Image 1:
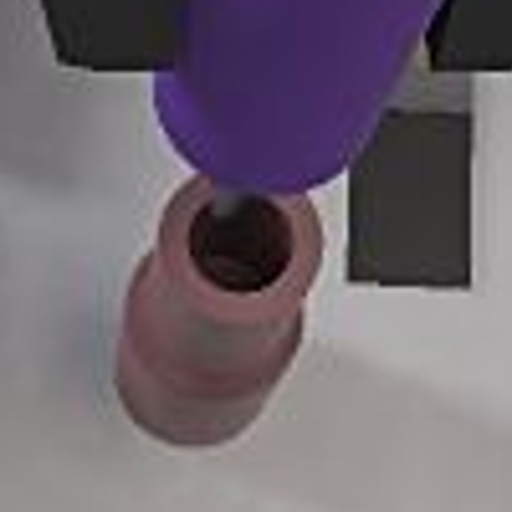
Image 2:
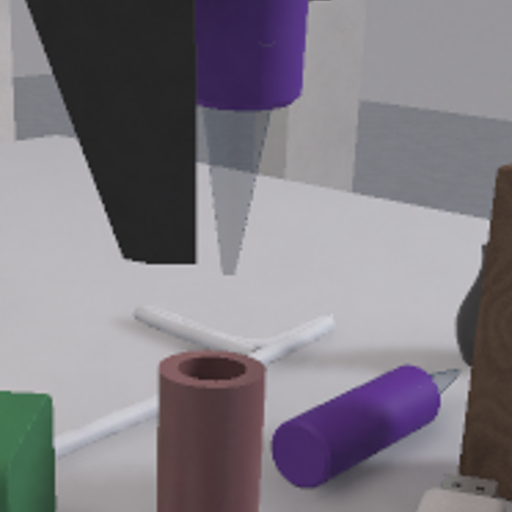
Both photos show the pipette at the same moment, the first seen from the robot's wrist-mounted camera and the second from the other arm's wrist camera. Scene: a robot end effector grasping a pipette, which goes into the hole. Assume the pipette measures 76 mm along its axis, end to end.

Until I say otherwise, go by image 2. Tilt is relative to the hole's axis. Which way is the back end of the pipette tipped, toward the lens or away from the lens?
Toward the lens
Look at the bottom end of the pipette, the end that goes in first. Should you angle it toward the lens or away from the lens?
toward
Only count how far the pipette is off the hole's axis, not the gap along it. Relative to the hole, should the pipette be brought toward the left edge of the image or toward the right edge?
It should be brought toward the left edge.
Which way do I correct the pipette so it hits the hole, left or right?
left
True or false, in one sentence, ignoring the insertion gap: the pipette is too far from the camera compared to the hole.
True, it is too far from the camera.
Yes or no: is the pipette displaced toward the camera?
No
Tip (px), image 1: (223, 207)
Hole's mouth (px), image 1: (240, 241)
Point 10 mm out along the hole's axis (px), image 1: (251, 212)
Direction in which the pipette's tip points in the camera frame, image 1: [-0.04, 0.25, 0.97]
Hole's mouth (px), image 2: (212, 368)
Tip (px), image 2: (228, 272)
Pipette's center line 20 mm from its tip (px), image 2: (235, 130)
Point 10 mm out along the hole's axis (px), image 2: (214, 301)
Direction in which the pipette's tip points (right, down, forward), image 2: [-0.04, 0.87, 0.50]
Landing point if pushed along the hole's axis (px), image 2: (225, 363)
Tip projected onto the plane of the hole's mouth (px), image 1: (210, 248)
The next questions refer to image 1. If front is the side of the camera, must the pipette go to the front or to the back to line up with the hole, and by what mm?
To the back, 1.6 mm.
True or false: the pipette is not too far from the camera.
True
